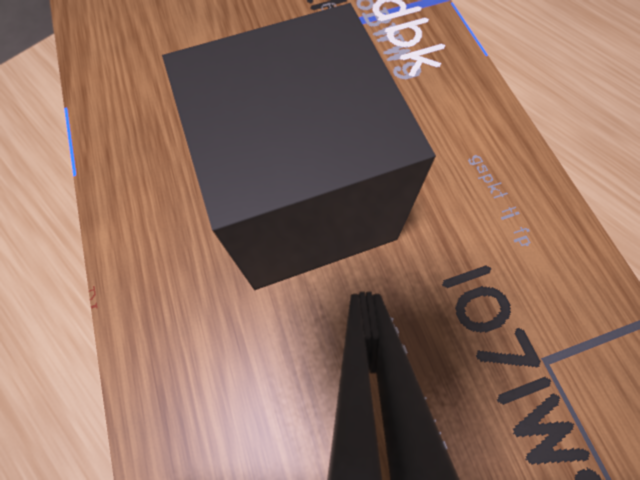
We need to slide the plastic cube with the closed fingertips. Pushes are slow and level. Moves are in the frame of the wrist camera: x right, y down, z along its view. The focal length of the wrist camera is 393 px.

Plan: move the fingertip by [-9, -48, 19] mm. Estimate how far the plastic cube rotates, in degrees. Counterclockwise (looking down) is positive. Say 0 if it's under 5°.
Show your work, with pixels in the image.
The push goes from [364, 308] to [329, 143].
In the image, it goes mostly up.
The center of mass is at [297, 161]. Projected to the push's height, it's at [294, 137].
The push's line passes right of the center of mass.
Pushing up, right of the center of mass, turns it counterclockwise.
Answer: 14

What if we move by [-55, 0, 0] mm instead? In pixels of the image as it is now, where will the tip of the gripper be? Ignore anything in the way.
[157, 308]

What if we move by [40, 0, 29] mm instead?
[473, 293]

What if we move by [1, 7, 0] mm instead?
[368, 335]
